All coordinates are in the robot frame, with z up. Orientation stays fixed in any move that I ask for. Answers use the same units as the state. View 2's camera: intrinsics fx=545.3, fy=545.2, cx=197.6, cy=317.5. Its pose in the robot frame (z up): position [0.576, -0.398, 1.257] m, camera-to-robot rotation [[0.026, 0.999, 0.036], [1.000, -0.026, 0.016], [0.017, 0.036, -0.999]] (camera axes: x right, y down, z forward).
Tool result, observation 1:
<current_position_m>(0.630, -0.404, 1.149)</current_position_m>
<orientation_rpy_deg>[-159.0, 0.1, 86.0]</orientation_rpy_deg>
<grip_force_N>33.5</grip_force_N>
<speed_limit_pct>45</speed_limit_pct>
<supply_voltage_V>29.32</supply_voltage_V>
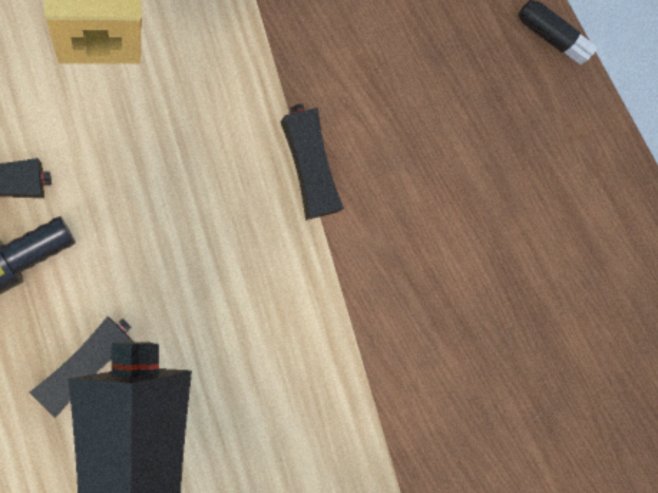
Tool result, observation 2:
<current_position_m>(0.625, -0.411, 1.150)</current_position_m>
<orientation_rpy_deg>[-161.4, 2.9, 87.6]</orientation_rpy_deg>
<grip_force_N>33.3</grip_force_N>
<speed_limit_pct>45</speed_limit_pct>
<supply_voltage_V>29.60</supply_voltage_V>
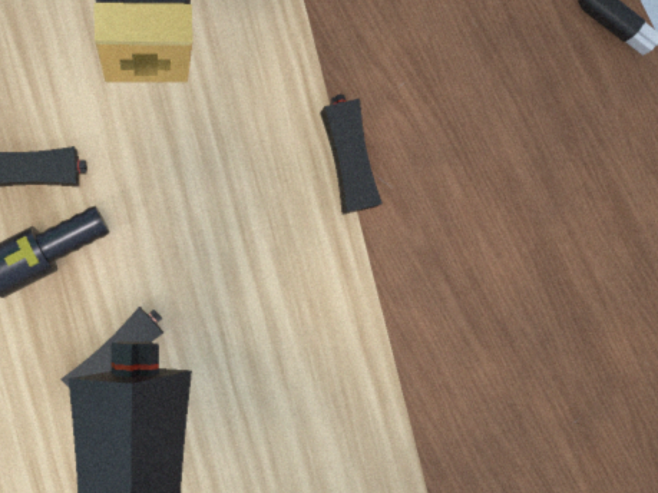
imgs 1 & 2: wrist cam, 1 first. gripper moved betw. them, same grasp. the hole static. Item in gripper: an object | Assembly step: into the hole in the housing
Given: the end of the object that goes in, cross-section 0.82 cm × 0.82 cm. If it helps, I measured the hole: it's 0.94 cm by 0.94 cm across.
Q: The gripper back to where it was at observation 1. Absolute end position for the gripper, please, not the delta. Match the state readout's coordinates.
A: (0.630, -0.404, 1.149)
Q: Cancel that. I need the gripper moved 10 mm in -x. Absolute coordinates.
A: (0.615, -0.411, 1.150)
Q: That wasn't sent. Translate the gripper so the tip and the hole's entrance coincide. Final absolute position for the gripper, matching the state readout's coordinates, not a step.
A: (0.573, -0.408, 1.148)
